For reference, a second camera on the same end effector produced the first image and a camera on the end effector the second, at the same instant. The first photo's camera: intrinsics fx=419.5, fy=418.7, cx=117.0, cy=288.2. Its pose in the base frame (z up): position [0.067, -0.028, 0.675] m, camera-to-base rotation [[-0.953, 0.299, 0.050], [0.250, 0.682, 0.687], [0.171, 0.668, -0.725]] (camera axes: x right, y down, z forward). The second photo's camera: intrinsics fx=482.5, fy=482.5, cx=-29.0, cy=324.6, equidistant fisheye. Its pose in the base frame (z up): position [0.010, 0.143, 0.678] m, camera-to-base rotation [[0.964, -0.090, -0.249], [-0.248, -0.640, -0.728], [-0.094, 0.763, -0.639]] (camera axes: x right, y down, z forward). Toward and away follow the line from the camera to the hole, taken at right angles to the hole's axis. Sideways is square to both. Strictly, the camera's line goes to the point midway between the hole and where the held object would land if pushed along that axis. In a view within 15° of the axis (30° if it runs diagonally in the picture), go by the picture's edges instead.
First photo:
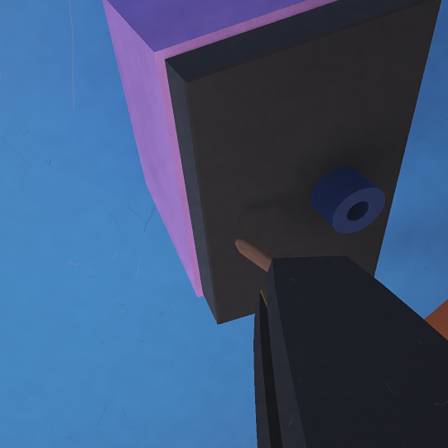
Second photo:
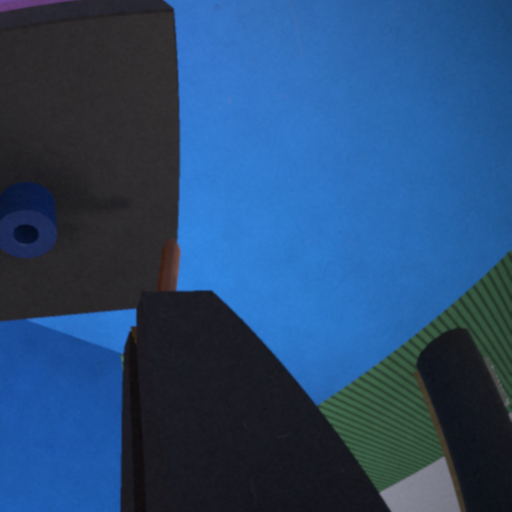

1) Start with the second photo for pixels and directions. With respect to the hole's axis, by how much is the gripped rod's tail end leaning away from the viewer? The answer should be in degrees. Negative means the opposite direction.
3
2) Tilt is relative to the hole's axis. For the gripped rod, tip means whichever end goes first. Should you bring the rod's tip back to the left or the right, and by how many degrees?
The left, 16°
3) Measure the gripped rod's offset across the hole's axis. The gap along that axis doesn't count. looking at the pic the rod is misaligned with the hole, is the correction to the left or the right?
to the left
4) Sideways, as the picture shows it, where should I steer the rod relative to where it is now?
Further left
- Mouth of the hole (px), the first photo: [358, 211]
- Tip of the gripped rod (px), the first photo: [239, 241]
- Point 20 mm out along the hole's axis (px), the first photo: [401, 250]
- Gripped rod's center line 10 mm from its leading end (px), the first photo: [261, 256]
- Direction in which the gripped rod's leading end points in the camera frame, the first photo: [-0.42, -0.52, 0.75]
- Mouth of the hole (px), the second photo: [25, 235]
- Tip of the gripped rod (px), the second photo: [172, 242]
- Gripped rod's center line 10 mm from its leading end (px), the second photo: [169, 270]
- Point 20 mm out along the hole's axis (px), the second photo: [24, 288]
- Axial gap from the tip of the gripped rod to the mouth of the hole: 2.8 mm
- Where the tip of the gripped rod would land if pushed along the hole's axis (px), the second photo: [170, 236]
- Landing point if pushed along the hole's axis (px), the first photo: [235, 236]
